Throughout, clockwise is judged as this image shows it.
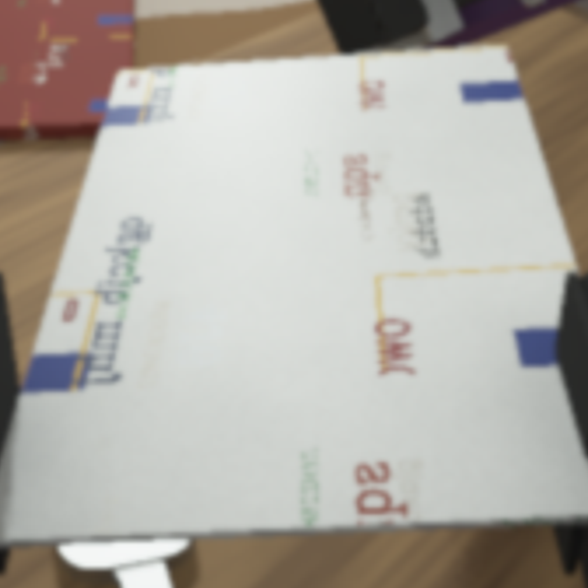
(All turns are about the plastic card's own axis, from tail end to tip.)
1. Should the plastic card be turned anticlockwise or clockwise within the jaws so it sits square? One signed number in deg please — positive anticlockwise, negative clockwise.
-5

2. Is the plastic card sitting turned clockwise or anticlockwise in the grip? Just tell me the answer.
Anticlockwise
